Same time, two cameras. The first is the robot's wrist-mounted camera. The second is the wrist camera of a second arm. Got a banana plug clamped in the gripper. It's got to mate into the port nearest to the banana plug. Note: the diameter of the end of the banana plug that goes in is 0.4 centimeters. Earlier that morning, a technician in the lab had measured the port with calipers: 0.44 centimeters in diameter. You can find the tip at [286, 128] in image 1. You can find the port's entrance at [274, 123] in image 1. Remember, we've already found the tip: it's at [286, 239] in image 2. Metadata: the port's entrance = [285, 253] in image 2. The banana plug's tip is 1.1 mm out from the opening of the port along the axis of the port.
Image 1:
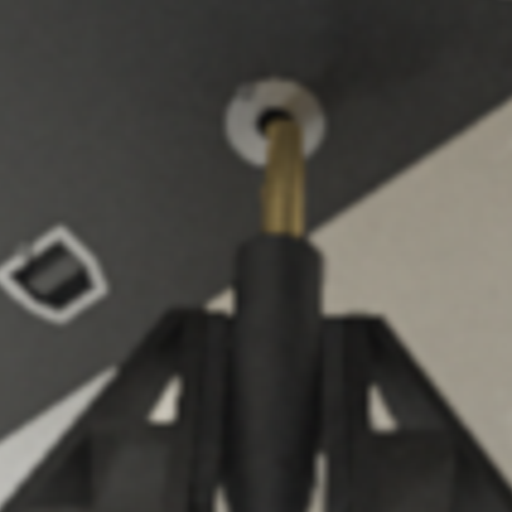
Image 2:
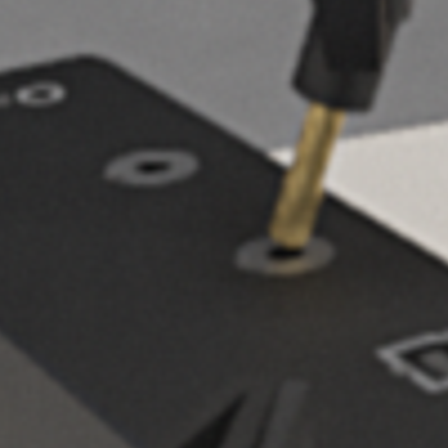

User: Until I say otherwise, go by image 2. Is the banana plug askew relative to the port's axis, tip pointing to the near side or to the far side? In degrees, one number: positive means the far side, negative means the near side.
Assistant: 6

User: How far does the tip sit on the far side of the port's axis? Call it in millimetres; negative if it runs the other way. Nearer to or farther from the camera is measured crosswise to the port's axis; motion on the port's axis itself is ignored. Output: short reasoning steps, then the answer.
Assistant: Image 2: tip at [286, 239], port at [285, 253]
Image 1: tip at [286, 128], port at [274, 123]
Let g be the gap along the axis, d the offset away from image 2's camera, and s the offset to the right in image 2
s ≈ 0.2 mm
In image 2 it looks 1.5 mm out along the axis: 0.92 g + 0.4 d = 1.5
In image 1 it looks 1.3 mm across the axis (right is positive): 0.97 d + 0.23 s = 1.3
Solving: g = 1.1 mm, d = 1.3 mm
Answer: 1.3

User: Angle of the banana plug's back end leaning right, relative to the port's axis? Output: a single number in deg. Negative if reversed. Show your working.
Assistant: Tip at [286, 239]
10 mm back along its center line: [311, 159]
If it were straight, that would be at [280, 153]
The difference has a component of 30.4 px right
At about 9.49 px/mm, that's 30.4 / 9.49 = 3.2 mm
Its back end leans asin(3.2 / 10) = 19° that way, so its tip points left
Answer: 19
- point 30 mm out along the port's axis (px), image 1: [269, 274]
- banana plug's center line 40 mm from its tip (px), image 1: [270, 447]
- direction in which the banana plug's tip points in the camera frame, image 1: [0.07, -0.75, 0.65]
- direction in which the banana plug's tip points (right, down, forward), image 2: [-0.33, 0.86, 0.40]
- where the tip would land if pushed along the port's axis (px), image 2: [287, 249]
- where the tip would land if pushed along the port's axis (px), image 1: [286, 123]
